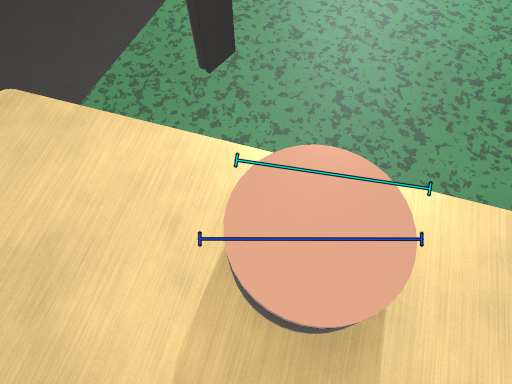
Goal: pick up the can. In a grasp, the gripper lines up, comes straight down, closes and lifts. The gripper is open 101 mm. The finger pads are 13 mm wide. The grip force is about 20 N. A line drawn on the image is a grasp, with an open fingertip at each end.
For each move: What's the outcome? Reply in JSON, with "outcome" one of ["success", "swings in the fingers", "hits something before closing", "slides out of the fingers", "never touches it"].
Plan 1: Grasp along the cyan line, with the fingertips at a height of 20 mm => {"outcome": "slides out of the fingers"}
